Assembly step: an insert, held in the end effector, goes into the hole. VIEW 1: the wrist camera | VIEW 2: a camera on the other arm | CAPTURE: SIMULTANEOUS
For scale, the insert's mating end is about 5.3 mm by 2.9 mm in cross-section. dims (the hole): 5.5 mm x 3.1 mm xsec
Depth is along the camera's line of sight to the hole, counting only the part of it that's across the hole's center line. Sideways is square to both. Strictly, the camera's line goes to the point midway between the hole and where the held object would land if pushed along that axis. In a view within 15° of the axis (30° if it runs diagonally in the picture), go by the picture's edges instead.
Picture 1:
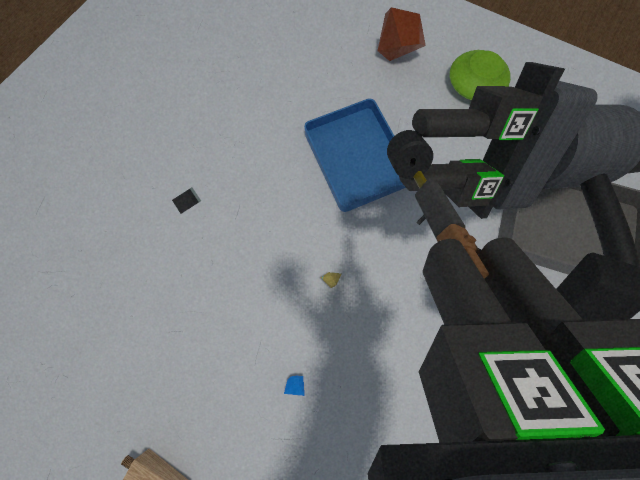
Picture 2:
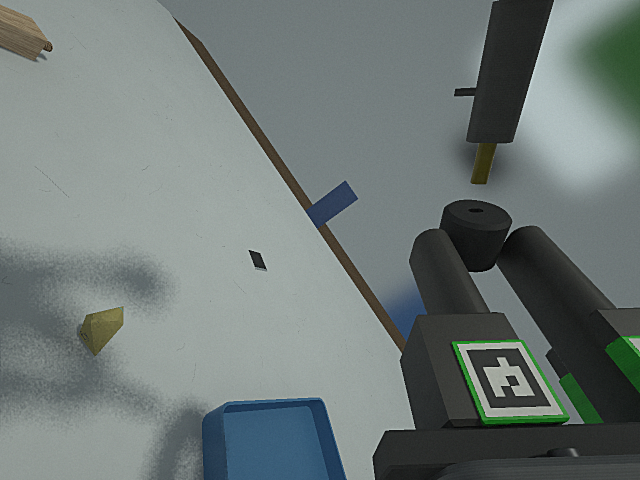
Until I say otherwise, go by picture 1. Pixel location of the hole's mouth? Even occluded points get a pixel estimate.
(412, 162)
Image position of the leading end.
(417, 174)
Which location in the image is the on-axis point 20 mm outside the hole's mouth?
(423, 178)
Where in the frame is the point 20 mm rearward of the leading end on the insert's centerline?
(429, 195)
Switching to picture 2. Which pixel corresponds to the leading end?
(478, 182)
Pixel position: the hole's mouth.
(475, 210)
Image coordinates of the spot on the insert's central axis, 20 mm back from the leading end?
(493, 122)
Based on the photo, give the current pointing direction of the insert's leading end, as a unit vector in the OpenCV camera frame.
[0.10, 0.81, 0.58]
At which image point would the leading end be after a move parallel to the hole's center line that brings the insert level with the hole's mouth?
(470, 210)
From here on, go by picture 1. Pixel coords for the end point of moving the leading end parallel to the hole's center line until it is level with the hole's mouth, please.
(412, 166)
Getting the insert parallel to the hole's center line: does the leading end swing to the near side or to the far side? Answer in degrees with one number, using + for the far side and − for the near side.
+4.1
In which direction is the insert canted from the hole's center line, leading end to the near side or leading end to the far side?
Near side
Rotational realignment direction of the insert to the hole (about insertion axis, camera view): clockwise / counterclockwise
counterclockwise
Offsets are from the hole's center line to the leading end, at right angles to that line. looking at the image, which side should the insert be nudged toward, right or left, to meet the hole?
right
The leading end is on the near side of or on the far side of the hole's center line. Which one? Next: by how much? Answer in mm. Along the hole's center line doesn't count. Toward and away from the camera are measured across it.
2 mm to the far side
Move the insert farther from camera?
No
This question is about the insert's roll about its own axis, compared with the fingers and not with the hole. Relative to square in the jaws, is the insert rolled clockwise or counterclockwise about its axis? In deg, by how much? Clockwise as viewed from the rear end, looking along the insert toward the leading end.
Hard to tell from this view: somewhere between 44.0° clockwise and 14.0° clockwise. I'd look again from closer, or from another side.
